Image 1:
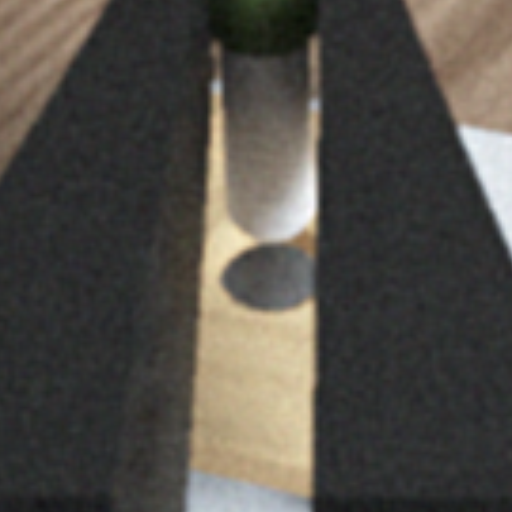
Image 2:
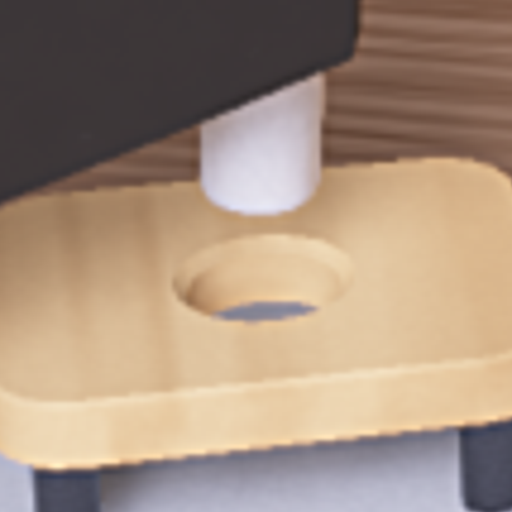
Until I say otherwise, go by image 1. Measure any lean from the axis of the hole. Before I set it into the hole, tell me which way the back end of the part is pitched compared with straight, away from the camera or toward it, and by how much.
Away from the camera by 5°
